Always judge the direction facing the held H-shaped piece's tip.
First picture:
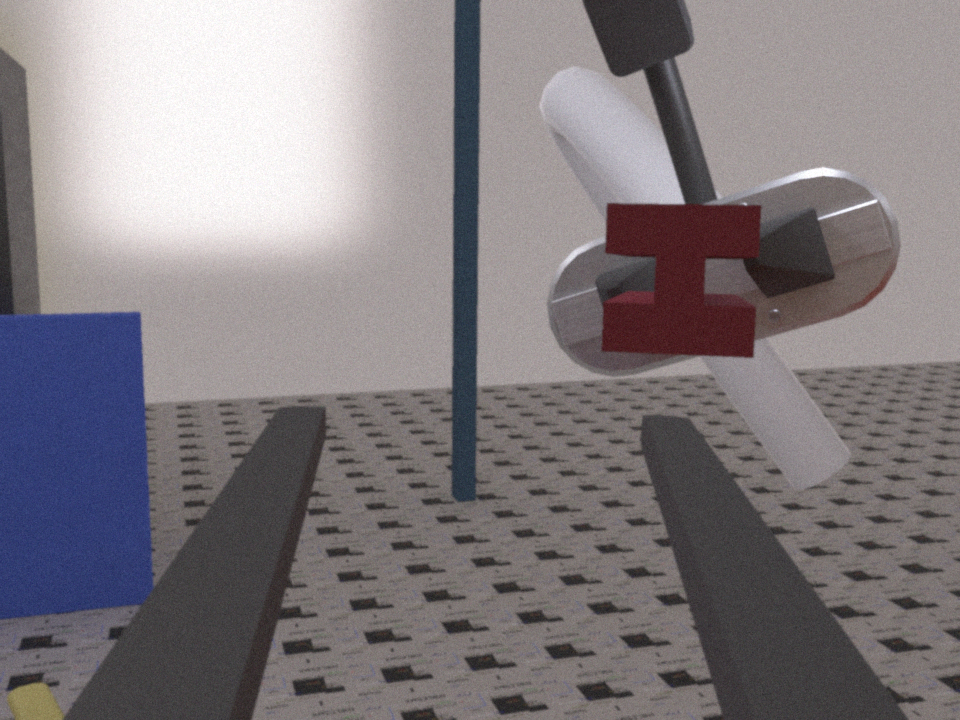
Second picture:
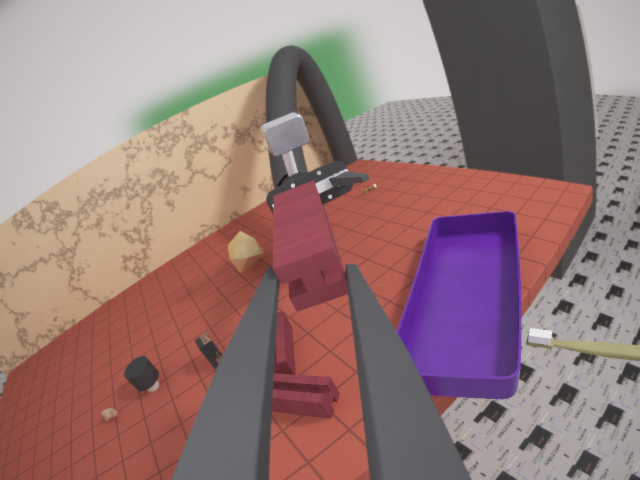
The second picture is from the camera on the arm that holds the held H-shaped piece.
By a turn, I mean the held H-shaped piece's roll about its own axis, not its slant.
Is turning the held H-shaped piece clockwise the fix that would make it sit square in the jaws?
no

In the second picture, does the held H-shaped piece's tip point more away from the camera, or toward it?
away

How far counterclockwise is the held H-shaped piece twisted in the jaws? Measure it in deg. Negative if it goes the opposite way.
-19
